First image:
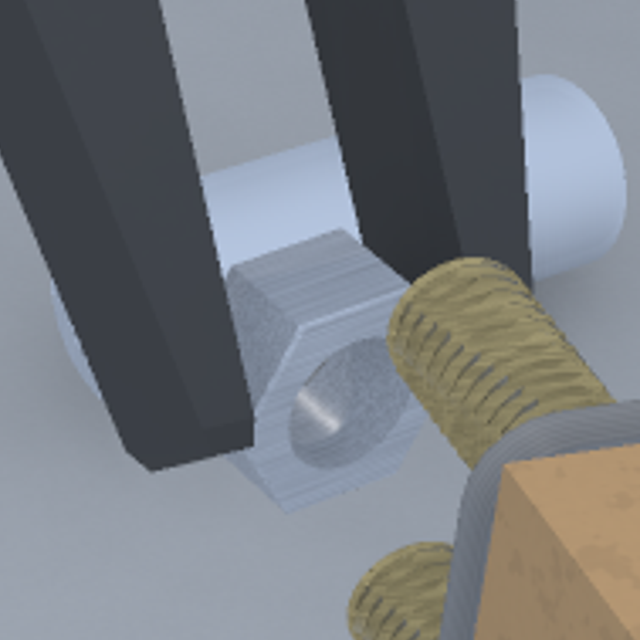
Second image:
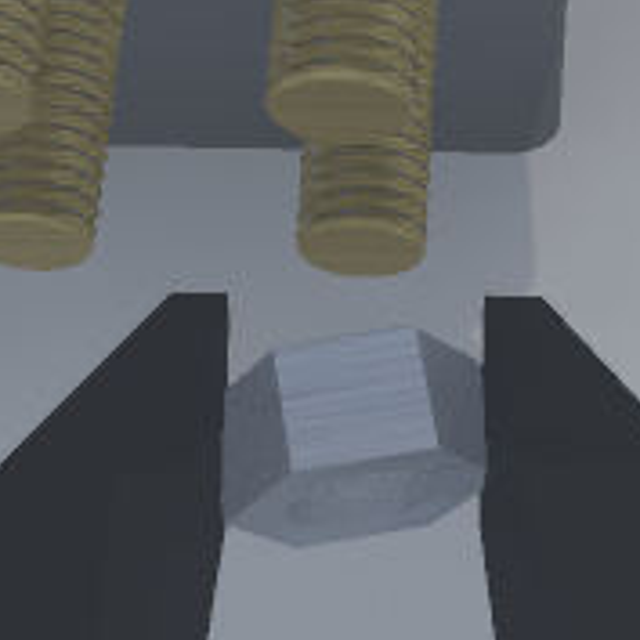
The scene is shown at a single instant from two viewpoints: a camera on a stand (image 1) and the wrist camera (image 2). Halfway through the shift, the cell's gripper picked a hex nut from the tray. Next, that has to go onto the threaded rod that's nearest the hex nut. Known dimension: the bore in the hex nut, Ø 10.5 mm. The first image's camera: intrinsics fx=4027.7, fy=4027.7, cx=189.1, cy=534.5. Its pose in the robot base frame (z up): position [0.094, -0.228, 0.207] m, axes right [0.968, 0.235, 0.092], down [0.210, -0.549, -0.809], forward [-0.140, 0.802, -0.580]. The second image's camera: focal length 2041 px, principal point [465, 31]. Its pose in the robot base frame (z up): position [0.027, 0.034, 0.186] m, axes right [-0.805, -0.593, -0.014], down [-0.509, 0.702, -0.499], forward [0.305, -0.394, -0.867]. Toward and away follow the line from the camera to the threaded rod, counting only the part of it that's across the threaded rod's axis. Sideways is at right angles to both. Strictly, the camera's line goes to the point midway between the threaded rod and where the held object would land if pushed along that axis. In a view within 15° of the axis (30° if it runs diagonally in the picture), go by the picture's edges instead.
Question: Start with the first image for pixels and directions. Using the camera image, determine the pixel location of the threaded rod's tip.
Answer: [410, 597]
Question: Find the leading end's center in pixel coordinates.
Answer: [351, 403]
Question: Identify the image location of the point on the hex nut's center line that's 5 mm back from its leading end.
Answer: [309, 367]
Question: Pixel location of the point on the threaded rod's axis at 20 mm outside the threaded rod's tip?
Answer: [298, 433]
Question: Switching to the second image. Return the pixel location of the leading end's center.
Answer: [343, 379]
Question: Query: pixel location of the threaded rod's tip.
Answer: [360, 253]
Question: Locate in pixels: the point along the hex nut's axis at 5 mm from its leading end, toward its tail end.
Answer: [356, 449]
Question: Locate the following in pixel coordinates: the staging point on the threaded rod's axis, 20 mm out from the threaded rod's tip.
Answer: [345, 520]
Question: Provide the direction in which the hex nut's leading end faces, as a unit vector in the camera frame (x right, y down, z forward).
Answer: [-0.19, -0.85, 0.49]
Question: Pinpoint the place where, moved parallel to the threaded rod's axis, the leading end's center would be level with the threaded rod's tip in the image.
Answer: [354, 210]
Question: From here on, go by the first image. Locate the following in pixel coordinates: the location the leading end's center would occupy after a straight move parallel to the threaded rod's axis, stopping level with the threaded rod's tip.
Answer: [424, 507]
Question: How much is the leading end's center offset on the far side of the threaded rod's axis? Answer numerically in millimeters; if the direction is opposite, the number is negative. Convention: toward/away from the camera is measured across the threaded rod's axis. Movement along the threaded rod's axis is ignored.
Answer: -6
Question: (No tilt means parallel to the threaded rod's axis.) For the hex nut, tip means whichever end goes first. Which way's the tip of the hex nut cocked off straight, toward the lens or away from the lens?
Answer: Away
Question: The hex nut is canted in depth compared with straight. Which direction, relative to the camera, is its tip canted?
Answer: Away from the camera
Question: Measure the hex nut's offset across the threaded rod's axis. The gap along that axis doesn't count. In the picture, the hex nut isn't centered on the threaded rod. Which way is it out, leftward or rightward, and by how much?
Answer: Rightward, 4 mm
